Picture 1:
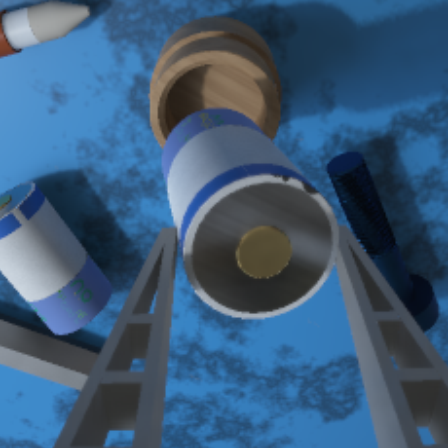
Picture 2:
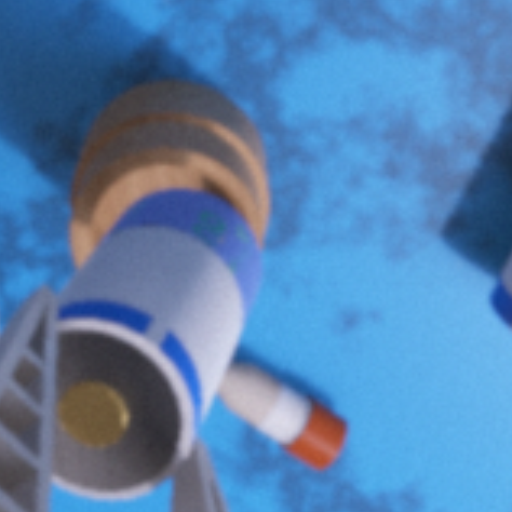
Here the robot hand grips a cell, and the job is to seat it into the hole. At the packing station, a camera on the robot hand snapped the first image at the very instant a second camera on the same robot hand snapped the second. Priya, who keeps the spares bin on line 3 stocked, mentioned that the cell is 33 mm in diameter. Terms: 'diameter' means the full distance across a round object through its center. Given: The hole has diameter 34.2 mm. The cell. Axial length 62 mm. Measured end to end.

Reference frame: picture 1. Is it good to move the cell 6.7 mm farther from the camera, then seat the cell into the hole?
Not yet. That move goes the wrong way. Swing the cell's rear end 9 deg left and 8 deg farther from the camera, pivoting on its tip. Move the cell 6.7 mm closer to the camera. Then push it straight in.
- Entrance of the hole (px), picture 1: (215, 115)
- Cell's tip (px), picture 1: (215, 160)
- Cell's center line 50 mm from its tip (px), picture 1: (251, 228)
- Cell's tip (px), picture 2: (185, 261)
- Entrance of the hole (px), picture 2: (166, 238)
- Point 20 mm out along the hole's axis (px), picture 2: (161, 280)
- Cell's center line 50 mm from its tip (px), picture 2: (114, 379)
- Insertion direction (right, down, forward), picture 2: [0.00, -0.33, 0.94]
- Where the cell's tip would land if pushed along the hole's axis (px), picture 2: (188, 220)
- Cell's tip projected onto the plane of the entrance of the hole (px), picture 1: (215, 134)
